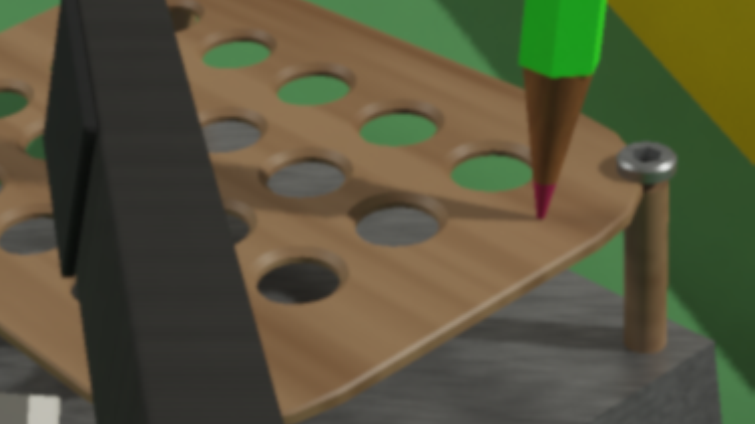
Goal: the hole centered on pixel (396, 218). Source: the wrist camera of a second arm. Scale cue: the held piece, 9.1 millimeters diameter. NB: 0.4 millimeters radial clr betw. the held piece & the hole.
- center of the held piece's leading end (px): (540, 217)
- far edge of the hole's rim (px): (396, 196)
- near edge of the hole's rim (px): (396, 241)
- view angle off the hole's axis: 56°
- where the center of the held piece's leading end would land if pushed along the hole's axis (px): (540, 219)
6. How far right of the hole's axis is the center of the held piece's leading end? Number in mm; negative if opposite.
16.3
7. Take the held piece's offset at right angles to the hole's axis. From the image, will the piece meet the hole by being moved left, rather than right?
Yes
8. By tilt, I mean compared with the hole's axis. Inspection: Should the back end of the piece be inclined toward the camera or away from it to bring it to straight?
The back end should be inclined 6° toward the camera.
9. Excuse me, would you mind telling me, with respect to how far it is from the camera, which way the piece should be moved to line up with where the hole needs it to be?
Farther from the camera
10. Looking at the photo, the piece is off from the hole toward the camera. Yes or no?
Yes
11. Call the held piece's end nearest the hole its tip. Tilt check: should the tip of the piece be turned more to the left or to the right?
right
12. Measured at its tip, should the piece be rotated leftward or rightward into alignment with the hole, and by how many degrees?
Rightward, 7°
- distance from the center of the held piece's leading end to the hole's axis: 16.4 mm
